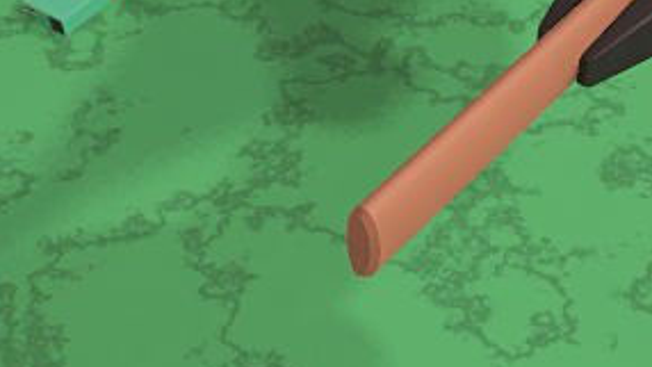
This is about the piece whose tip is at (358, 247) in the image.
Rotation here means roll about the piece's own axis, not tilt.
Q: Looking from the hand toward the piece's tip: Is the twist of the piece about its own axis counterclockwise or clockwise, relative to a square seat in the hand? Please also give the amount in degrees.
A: Counterclockwise, 5.7 degrees
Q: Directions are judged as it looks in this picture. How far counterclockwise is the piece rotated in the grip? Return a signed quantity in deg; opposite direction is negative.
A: -5.7
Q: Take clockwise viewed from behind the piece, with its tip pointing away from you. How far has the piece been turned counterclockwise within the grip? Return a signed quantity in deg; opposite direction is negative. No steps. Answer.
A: 5.7
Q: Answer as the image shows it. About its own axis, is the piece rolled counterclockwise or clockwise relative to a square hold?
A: Clockwise
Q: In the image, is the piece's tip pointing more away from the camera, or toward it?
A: Toward
